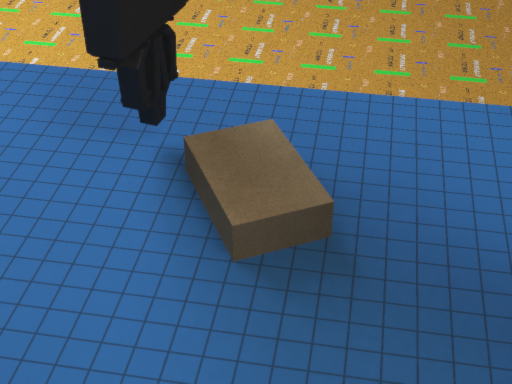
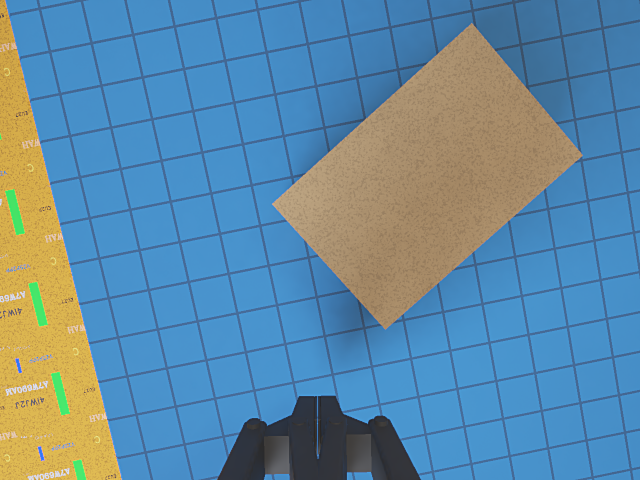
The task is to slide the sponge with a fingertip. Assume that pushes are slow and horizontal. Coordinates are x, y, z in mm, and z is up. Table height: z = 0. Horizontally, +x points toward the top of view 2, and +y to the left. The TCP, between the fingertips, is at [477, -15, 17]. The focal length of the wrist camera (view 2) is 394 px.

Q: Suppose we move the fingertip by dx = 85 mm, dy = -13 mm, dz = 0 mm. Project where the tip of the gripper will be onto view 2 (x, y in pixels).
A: [349, 196]

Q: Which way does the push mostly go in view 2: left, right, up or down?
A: up

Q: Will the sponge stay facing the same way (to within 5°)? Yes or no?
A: No
